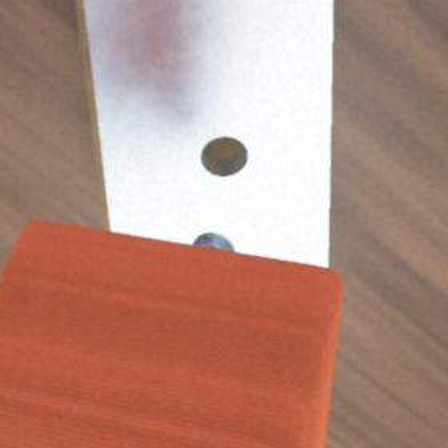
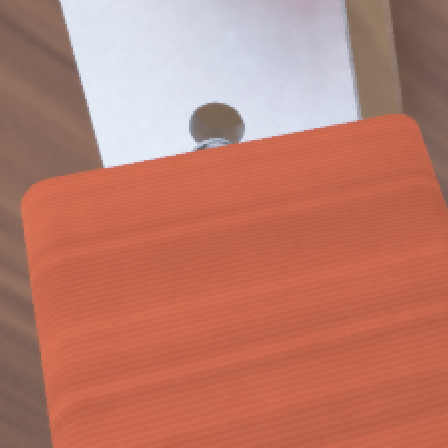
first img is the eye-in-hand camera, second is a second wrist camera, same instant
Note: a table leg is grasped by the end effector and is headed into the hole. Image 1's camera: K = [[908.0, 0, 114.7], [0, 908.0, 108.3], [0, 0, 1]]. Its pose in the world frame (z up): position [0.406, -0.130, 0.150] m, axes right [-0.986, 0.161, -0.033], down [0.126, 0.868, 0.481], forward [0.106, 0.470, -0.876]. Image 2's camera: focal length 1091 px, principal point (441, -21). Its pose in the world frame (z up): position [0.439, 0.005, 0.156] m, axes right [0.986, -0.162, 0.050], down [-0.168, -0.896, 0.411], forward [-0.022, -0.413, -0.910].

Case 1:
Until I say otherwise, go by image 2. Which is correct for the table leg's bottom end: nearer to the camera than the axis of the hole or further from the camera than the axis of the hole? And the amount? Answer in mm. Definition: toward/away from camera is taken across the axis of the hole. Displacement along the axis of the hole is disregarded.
Nearer, 5.4 mm

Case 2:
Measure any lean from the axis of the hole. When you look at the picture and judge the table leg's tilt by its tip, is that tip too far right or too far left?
The tip is too far left.

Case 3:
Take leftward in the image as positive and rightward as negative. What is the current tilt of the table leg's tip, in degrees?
15°

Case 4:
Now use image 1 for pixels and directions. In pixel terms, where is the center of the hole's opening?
(224, 157)

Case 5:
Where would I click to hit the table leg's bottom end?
(214, 249)

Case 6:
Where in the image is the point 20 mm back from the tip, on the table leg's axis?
(177, 352)

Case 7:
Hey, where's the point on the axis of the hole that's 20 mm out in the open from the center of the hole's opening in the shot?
(236, 243)

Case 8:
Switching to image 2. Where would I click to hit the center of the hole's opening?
(216, 127)

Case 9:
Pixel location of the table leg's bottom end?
(213, 160)

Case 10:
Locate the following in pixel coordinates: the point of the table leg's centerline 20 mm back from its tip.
(241, 280)

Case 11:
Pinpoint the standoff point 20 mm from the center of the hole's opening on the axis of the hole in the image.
(190, 228)

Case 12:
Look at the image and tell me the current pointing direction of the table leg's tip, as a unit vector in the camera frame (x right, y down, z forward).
[-0.31, -0.41, 0.86]

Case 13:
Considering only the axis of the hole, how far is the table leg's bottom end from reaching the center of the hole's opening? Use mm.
14.8 mm

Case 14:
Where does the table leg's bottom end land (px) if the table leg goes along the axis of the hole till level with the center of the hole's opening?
(230, 91)

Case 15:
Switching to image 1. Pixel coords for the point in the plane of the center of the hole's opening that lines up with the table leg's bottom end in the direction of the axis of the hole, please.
(207, 186)

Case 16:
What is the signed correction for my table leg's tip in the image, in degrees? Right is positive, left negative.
-15°

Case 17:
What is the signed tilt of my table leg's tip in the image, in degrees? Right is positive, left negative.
15°
